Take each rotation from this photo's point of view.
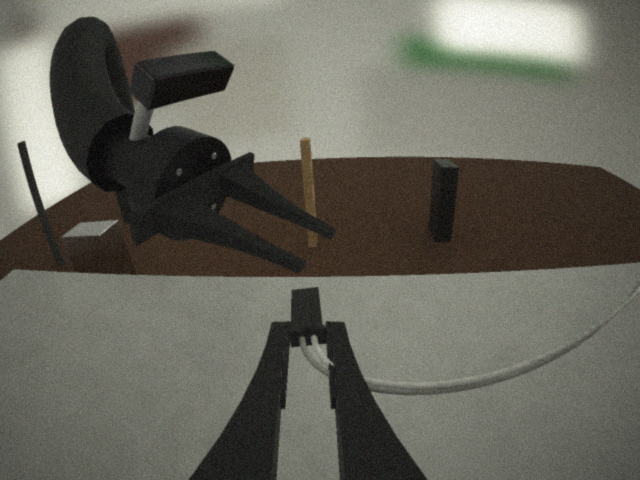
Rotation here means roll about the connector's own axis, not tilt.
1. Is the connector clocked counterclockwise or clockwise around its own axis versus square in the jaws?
counterclockwise
